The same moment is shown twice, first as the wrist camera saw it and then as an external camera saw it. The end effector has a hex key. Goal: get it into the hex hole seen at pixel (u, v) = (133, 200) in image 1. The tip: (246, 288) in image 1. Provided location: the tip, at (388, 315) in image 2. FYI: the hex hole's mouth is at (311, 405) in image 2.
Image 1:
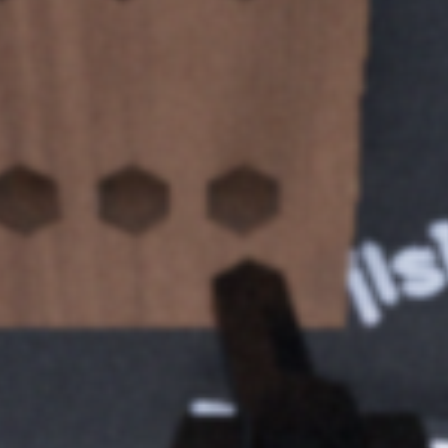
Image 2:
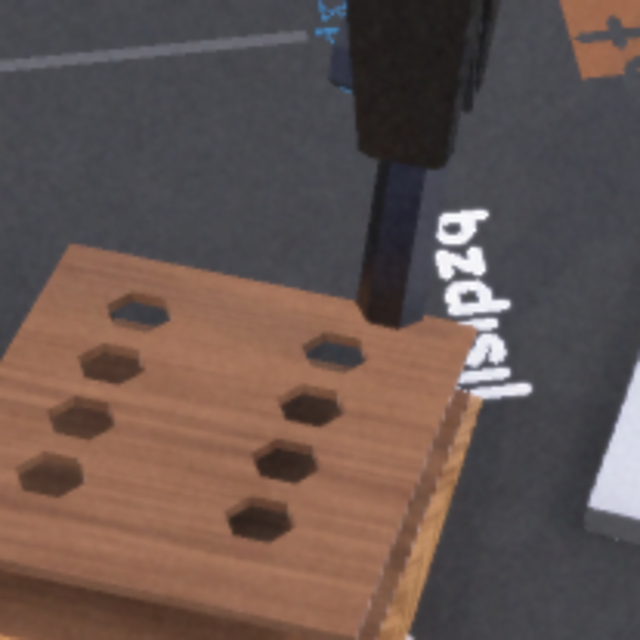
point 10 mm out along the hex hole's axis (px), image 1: (127, 244)
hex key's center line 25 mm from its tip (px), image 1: (285, 432)
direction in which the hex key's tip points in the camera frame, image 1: [-0.15, -0.62, 0.77]
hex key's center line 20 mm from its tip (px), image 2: (411, 182)
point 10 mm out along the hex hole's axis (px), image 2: (314, 345)
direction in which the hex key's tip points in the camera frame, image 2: [-0.16, 0.75, 0.64]
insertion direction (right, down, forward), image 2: [-0.07, 0.67, 0.74]
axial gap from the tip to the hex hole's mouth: 7.8 mm
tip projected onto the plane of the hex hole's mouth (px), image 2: (385, 361)
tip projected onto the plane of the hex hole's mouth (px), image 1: (245, 253)
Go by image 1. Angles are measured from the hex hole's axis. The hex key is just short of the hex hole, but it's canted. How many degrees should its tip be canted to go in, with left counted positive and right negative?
-9°
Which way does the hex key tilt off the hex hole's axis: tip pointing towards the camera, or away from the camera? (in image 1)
towards
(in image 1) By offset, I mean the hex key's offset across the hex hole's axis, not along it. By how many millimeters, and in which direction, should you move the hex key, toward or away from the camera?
6.3 mm toward the camera
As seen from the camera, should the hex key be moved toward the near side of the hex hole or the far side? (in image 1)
near
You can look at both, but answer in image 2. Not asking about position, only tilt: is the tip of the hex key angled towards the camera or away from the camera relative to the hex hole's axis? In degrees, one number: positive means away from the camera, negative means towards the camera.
-8
